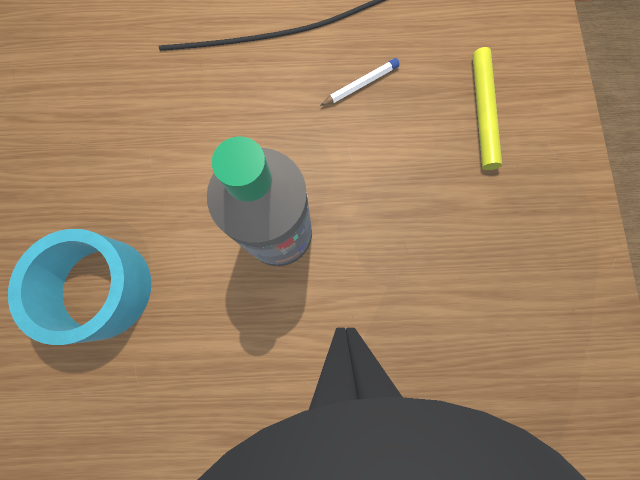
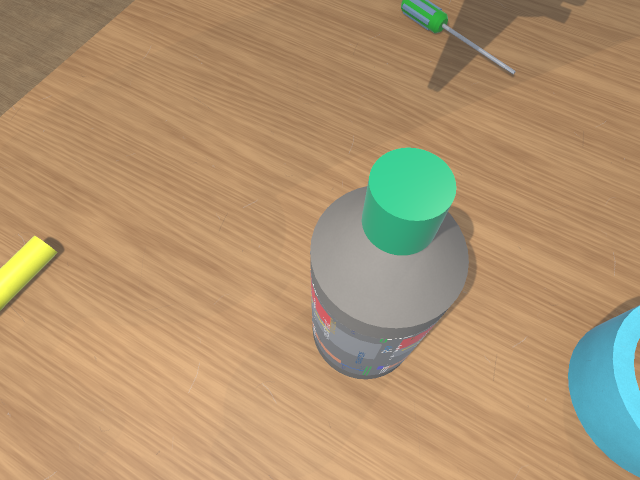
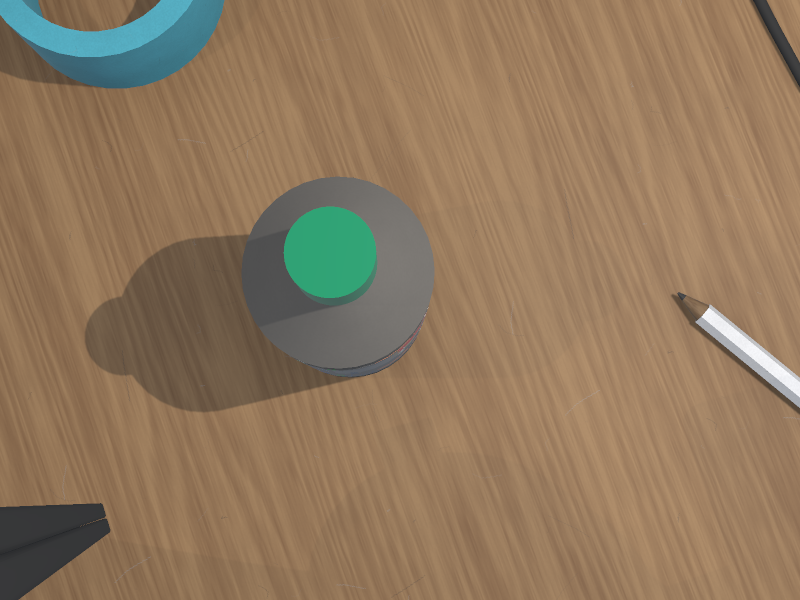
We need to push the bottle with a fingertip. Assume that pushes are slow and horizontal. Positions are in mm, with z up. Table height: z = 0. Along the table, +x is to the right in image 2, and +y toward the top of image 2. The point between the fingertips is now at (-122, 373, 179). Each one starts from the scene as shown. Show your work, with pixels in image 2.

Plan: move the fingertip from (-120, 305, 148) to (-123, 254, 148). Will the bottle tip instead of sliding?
Center of mass: (375, 291)
Path: (399, 137) to (400, 251)
The push is 148 mm up, and the edge of the base is 33 mm past the center of mass.
Tipping takes table friction over about 0.2, and most tables have more.
Answer: Yes

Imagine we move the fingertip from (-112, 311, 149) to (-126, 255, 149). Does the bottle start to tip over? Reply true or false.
Center of mass: (375, 291)
Path: (418, 126) to (394, 250)
The push is 149 mm up, and the edge of the base is 33 mm past the center of mass.
Tipping takes table friction over about 0.2, and most tables have more.
Answer: true
